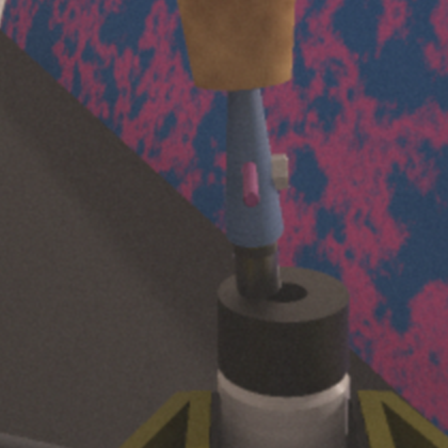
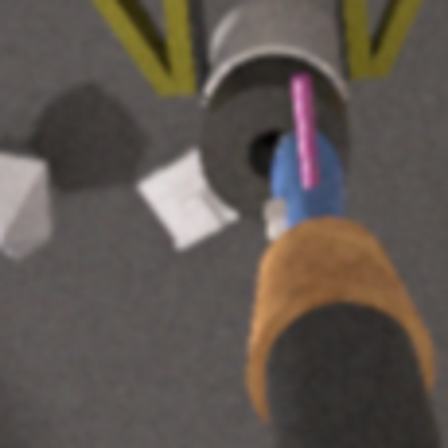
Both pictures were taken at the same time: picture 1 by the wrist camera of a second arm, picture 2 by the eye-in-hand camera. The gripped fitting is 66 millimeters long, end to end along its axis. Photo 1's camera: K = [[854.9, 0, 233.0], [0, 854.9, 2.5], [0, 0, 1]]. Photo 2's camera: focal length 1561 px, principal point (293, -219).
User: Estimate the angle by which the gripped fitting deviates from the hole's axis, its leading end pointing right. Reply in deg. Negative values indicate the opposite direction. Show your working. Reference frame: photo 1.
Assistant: Leading end at (258, 289)
20 mm back along its center line: (244, 99)
If it were straight, that would be at (259, 98)
The difference has a component of 14.9 px left
At about 9.88 px/mm, that's 14.9 / 9.88 = 1.5 mm
Its rear end leans asin(1.5 / 20) = 4° that way, so its leading end points right
=> +4
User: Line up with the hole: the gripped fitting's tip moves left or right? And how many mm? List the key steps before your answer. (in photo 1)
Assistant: Leading end at (258, 289), hole at (283, 292)
Gap along the axis ≈ 0.5 mm
Pushed straight in, it lands at (258, 294)
Its miss has a component of 24.6 px left
Scale that way ≈ 9.65 px/mm
Offset = 24.6 / 9.65 = 2.5 mm
=> 2.5 mm right
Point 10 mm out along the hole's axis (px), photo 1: (283, 198)
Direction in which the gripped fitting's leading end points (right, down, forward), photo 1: [0.08, 0.99, 0.10]
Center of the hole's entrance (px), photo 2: (274, 155)
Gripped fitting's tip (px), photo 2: (302, 149)
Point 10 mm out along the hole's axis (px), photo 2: (272, 210)
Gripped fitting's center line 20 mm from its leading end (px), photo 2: (322, 262)
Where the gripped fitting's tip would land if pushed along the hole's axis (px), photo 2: (302, 147)
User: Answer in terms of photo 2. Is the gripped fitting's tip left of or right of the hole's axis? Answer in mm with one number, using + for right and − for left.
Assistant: +2.5
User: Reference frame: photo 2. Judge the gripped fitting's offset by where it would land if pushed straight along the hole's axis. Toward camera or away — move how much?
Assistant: 0.8 mm away from the camera.
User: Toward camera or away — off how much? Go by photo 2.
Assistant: 0.8 mm toward the camera.
